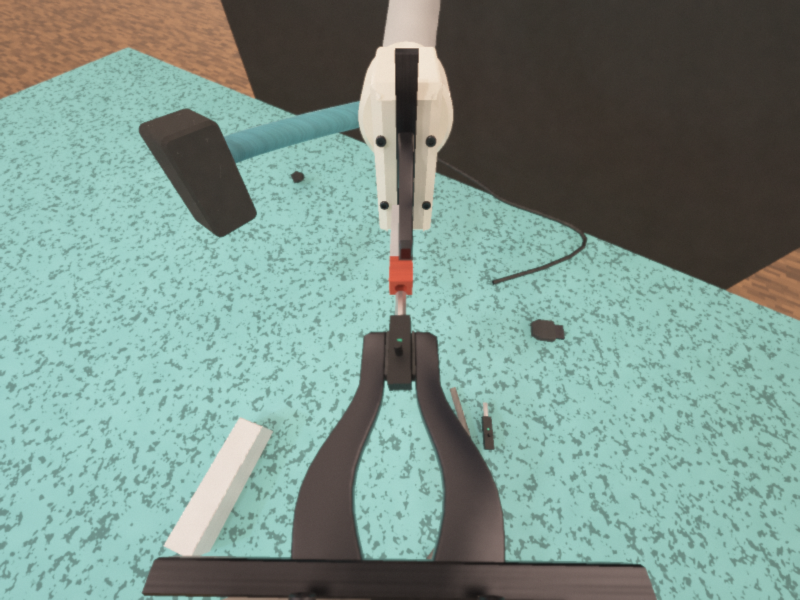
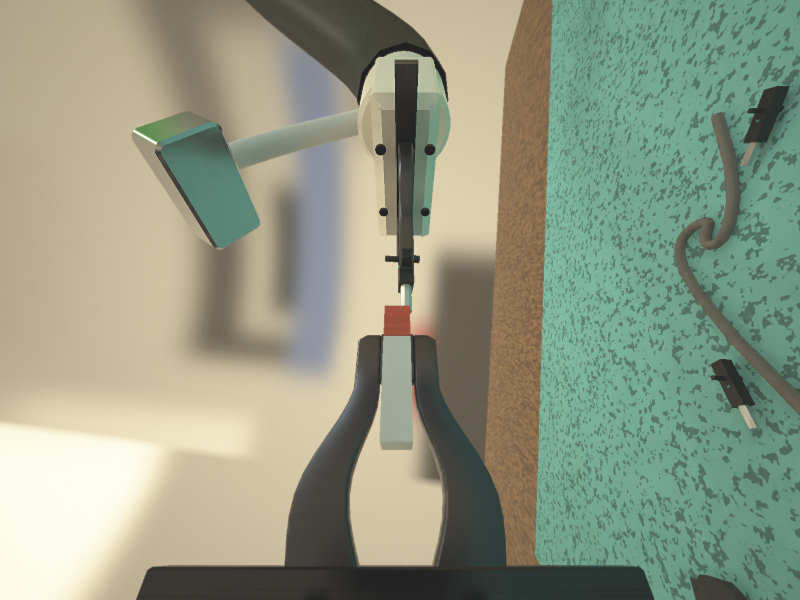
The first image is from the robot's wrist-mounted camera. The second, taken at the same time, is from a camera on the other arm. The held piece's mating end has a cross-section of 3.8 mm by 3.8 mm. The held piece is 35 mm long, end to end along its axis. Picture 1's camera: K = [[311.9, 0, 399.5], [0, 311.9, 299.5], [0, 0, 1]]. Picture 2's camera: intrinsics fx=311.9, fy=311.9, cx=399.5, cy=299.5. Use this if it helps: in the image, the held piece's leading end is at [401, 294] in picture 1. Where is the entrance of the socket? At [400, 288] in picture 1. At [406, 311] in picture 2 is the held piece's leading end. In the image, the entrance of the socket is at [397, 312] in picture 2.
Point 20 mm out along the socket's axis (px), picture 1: [400, 337]
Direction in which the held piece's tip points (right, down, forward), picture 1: [0.01, -0.79, 0.61]
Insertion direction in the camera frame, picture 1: [0.01, -0.79, 0.61]
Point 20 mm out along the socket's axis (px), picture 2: [397, 269]
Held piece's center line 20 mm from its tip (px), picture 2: [405, 269]
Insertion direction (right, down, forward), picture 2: [0.00, 0.79, -0.62]
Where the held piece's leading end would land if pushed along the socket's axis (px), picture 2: [406, 312]
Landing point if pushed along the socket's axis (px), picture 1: [401, 293]
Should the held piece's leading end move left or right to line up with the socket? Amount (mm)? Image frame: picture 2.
Left, 3.1 mm
